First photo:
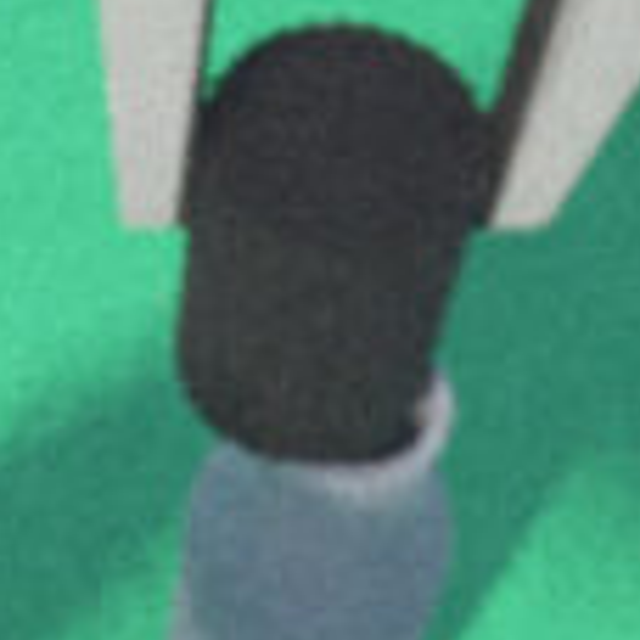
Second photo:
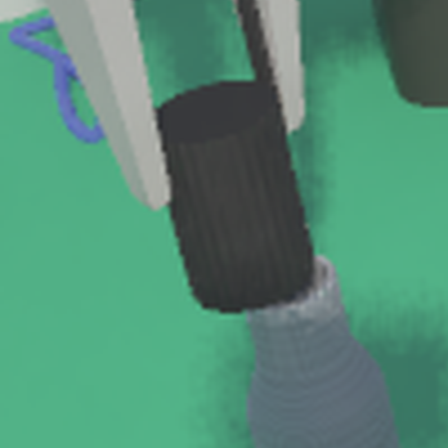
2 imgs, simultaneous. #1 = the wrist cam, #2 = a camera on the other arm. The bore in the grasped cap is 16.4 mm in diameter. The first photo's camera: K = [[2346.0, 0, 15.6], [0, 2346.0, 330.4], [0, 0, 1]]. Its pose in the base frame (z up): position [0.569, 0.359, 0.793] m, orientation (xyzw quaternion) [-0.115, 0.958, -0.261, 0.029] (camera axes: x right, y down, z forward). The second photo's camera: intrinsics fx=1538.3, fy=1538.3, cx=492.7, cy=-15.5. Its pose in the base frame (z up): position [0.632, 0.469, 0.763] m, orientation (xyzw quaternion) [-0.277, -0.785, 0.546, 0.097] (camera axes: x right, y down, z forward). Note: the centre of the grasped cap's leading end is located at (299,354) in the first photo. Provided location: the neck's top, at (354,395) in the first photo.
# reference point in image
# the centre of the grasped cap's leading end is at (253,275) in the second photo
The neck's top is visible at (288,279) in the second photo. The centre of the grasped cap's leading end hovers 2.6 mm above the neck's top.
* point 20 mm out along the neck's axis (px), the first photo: (390,261)
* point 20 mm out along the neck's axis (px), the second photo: (261,171)
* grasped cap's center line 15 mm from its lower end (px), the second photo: (233,194)
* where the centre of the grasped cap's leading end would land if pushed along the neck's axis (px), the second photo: (257,289)
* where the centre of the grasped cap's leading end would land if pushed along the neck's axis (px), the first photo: (296,370)
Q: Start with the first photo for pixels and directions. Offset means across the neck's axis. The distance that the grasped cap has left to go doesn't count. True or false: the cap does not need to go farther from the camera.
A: True
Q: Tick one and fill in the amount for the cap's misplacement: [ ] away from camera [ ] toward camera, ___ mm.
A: Away from camera, 1.0 mm
